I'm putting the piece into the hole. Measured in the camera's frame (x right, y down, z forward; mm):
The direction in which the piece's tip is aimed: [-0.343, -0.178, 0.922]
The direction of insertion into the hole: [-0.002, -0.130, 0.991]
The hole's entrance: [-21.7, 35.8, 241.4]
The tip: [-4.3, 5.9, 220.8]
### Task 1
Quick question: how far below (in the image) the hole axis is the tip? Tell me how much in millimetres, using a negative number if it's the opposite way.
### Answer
-32
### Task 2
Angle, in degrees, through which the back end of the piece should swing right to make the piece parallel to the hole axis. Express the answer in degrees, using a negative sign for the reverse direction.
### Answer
-20
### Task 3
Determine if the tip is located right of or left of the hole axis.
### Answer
Right
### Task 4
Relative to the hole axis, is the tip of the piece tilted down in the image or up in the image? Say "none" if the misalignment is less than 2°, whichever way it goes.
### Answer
Up
